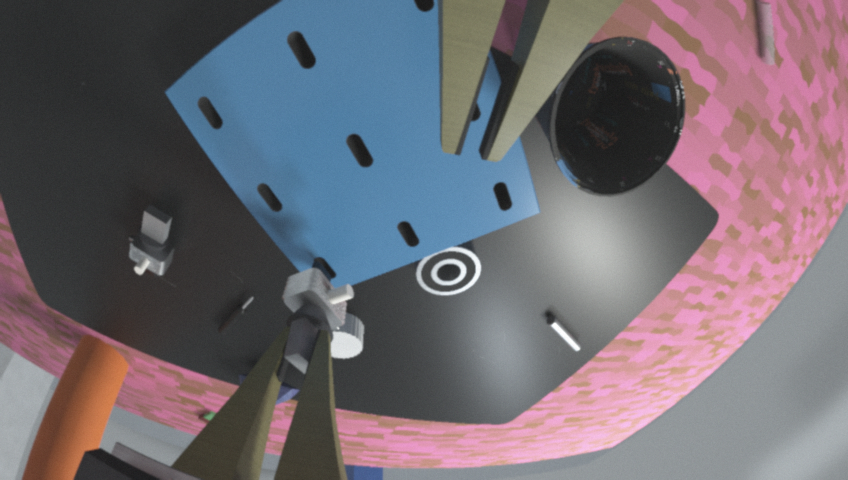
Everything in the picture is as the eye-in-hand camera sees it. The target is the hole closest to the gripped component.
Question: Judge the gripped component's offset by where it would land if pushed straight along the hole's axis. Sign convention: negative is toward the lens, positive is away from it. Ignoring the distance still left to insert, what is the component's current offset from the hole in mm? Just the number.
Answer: -1.3
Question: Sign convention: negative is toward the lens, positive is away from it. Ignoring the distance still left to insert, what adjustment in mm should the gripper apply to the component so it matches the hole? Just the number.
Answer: 1.3
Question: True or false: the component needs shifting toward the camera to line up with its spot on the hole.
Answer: False
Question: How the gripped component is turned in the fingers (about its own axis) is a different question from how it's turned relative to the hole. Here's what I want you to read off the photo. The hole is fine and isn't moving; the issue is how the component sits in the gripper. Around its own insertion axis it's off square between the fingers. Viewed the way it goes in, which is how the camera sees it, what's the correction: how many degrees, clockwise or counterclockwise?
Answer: 24 degrees clockwise
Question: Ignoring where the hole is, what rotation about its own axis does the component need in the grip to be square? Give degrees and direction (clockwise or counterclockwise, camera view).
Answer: 24° clockwise
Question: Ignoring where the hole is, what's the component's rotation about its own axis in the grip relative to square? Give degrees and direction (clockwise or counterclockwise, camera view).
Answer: 24° counterclockwise
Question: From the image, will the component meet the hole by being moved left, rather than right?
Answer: No
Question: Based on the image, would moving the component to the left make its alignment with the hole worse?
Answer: Yes
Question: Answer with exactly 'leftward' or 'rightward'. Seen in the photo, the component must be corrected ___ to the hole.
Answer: rightward
